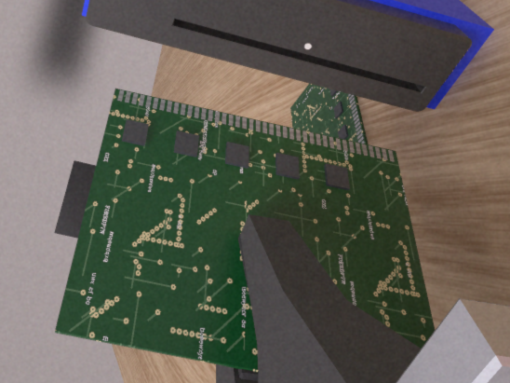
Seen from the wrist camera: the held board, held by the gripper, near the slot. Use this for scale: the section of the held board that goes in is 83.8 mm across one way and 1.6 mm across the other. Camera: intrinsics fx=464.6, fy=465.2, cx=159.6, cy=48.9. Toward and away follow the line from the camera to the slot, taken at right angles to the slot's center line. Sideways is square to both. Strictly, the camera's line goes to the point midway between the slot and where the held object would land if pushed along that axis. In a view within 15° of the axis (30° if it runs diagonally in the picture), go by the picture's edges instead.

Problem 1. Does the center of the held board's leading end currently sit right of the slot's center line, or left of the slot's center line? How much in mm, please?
18 mm left
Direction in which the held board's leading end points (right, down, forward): [0.14, -0.74, 0.65]
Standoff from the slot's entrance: 21 mm
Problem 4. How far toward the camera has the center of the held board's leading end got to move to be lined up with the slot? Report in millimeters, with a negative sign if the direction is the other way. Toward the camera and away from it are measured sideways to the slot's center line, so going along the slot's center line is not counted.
3
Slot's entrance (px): (302, 57)
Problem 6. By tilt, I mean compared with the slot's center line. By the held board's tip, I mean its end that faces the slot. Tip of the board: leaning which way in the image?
Right
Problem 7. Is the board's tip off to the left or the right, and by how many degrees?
The right, 11°
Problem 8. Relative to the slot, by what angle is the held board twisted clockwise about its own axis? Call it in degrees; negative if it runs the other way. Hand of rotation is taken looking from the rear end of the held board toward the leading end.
-3
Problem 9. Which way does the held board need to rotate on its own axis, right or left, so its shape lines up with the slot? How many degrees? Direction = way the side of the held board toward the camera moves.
3° right
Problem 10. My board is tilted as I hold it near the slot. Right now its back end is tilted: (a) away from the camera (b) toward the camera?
a
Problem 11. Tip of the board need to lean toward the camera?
No
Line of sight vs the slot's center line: 34°
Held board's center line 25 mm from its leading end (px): (256, 204)
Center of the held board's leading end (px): (256, 120)
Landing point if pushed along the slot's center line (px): (248, 79)
